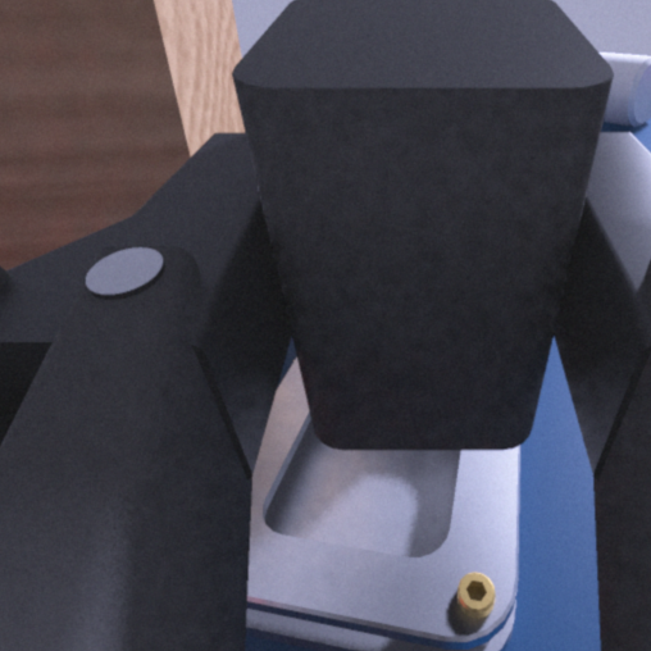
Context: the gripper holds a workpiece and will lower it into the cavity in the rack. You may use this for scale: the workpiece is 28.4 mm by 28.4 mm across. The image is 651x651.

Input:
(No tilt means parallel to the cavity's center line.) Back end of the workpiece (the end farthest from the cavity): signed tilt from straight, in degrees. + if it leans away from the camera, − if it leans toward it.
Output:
-11°
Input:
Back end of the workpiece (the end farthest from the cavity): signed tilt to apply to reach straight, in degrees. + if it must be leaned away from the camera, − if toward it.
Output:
11°
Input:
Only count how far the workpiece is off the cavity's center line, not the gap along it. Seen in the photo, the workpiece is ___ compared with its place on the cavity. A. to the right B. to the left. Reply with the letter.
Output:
A
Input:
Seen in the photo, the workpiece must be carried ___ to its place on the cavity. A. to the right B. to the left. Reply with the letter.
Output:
B
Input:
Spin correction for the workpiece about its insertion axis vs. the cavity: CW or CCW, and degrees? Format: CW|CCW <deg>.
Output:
CW 10
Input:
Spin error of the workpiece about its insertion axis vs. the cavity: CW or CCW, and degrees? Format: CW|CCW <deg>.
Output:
CCW 10
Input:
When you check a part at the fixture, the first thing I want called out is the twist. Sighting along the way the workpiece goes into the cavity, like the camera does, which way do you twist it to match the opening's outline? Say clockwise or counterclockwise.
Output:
clockwise
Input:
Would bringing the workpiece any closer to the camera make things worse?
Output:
Yes
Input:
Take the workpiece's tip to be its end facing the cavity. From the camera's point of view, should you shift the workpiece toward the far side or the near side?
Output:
The far side
